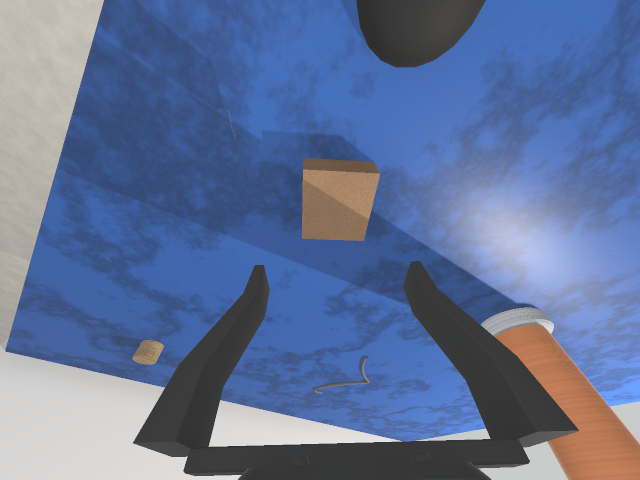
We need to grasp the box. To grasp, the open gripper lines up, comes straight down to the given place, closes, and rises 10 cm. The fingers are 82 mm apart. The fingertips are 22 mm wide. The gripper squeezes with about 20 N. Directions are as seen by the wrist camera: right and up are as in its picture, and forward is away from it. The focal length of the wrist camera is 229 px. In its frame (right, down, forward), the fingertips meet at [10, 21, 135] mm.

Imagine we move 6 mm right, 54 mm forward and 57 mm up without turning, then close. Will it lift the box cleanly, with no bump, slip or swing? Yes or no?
Yes
